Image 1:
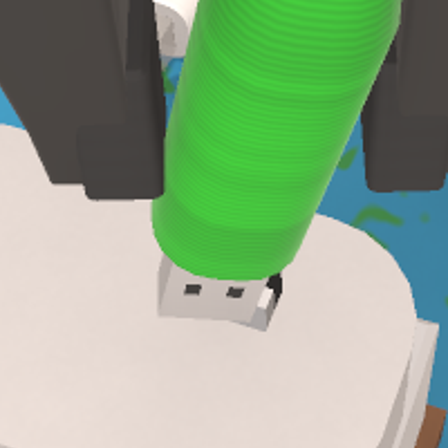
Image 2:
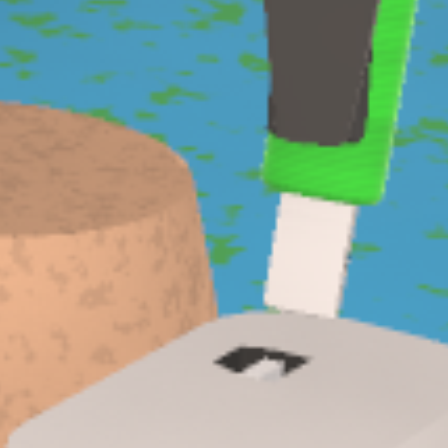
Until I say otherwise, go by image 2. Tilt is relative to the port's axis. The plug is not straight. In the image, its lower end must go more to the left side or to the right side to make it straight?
right
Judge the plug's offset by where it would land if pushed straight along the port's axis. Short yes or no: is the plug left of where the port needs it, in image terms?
No
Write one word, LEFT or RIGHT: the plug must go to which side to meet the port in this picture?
LEFT
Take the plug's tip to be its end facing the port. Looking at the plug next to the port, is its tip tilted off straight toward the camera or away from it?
Its tip is tilted off toward the camera.
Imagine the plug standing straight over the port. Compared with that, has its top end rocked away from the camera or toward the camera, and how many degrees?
Away from the camera, 11.3 degrees.
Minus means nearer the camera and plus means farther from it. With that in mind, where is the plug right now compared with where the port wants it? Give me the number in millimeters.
-3.1 mm
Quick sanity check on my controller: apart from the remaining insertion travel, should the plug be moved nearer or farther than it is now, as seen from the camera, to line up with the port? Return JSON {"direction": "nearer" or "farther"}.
{"direction": "farther"}
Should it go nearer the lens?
No
